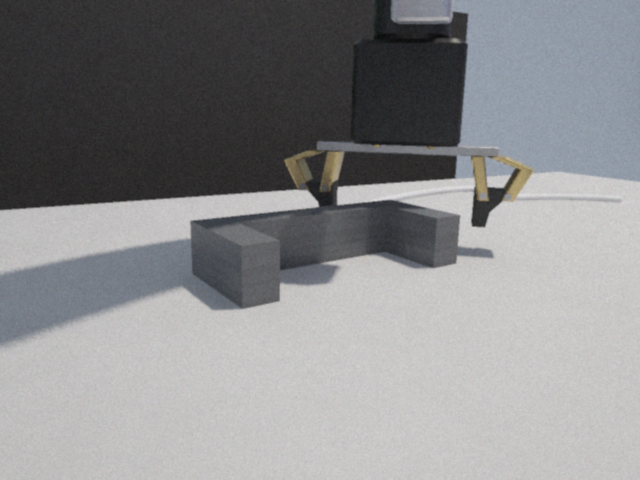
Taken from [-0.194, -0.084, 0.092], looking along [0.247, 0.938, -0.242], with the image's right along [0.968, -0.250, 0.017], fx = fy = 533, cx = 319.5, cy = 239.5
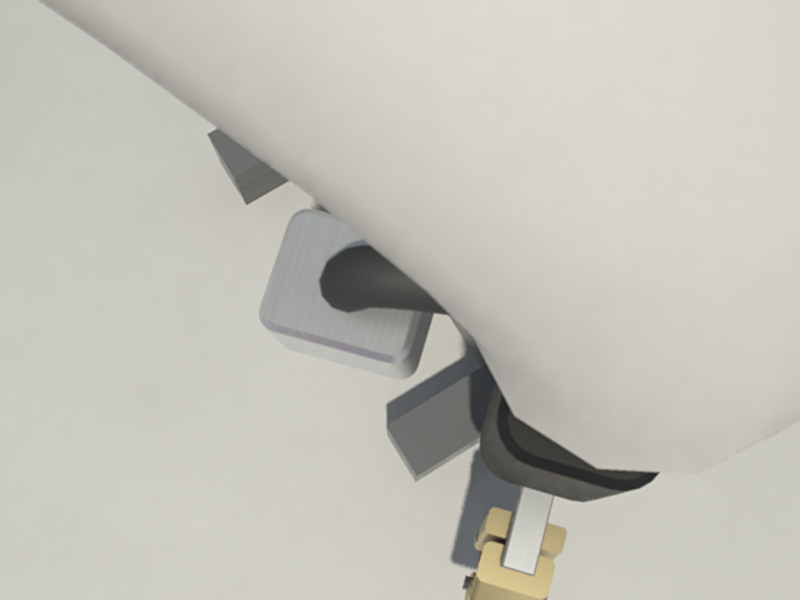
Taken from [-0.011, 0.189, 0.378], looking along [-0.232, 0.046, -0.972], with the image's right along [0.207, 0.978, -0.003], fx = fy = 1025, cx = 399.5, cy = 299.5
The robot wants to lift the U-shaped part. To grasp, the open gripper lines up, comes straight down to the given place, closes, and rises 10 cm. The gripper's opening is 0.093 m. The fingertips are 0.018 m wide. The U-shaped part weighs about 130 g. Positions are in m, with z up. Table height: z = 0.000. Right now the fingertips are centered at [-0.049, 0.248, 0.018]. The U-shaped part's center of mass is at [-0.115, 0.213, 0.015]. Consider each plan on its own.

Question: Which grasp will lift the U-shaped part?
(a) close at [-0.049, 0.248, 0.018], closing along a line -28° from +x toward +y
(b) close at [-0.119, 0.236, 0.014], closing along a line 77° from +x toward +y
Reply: (b)

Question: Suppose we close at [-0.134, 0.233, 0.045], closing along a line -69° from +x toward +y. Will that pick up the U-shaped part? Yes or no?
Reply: No

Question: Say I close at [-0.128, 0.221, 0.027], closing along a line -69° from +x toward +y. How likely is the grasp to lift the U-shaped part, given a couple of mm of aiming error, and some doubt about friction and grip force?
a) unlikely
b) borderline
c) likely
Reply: c

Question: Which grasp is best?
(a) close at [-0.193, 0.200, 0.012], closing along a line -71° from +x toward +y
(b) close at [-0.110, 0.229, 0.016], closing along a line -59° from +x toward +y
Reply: (b)

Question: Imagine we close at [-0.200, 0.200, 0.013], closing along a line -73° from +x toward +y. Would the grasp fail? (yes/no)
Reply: yes

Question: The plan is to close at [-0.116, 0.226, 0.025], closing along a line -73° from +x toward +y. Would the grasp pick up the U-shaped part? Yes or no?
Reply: Yes

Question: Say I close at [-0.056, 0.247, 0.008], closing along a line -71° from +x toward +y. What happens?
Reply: A finger hits the U-shaped part on the way in.
